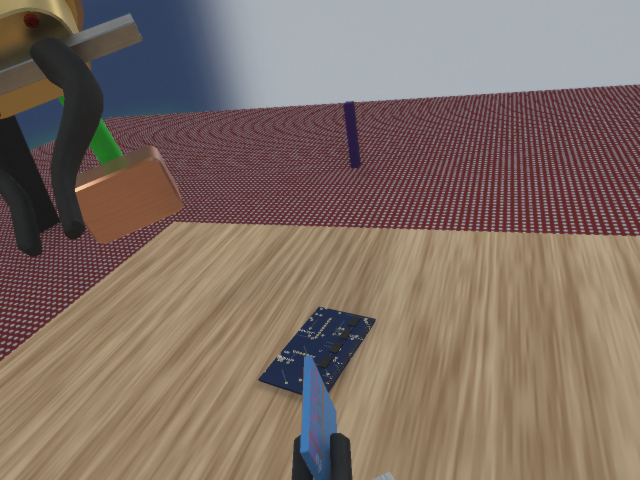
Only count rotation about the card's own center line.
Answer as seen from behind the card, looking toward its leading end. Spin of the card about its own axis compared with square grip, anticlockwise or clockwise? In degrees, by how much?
anticlockwise, 18 degrees
